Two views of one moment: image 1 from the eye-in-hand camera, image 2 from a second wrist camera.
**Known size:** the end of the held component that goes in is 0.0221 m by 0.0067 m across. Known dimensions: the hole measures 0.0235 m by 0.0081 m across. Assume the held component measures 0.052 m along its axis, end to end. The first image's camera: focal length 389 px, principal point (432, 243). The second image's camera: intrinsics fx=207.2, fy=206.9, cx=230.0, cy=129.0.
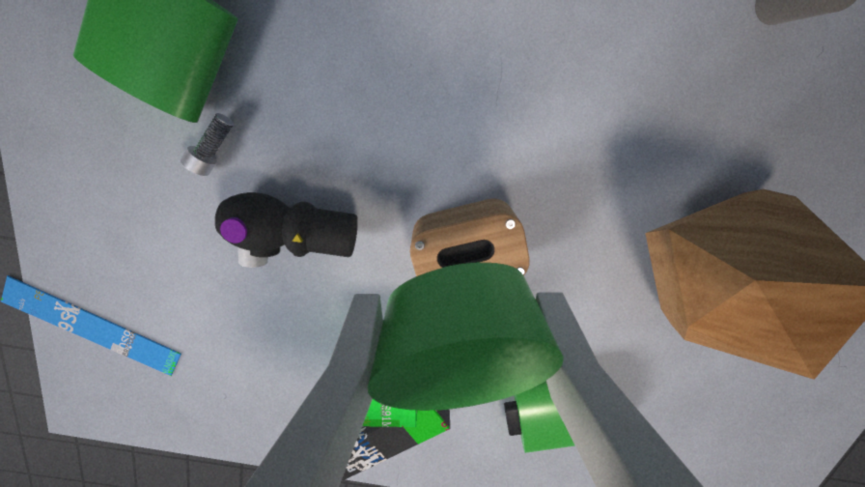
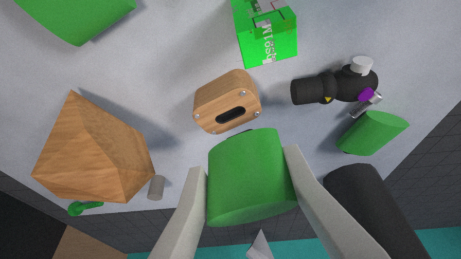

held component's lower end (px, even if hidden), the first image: (454, 282)
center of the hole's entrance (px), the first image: (465, 254)
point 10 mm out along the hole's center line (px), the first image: (467, 263)
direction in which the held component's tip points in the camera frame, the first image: [0.01, -0.35, 0.94]
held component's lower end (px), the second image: (240, 136)
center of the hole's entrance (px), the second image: (230, 115)
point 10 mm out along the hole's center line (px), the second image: (230, 124)
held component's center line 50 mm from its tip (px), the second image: (249, 210)
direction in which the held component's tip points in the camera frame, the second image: [-0.06, -0.73, 0.68]
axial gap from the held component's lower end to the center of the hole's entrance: 23.9 mm
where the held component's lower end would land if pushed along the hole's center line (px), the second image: (237, 112)
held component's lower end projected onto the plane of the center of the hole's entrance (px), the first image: (451, 257)
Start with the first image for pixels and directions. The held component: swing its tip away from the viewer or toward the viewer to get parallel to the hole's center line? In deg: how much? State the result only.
toward, 0.2°
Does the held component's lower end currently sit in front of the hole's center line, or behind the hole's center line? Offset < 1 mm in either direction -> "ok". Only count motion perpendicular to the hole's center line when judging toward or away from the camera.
ok
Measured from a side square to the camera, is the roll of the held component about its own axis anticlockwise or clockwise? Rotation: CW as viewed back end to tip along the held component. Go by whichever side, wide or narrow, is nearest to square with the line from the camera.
anticlockwise
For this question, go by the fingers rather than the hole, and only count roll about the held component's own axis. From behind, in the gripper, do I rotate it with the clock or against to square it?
with
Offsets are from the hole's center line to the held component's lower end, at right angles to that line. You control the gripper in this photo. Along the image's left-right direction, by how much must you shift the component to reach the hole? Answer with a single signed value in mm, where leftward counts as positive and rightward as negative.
-6.1 mm
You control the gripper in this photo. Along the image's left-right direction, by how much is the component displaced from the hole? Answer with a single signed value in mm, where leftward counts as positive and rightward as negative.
+6.1 mm
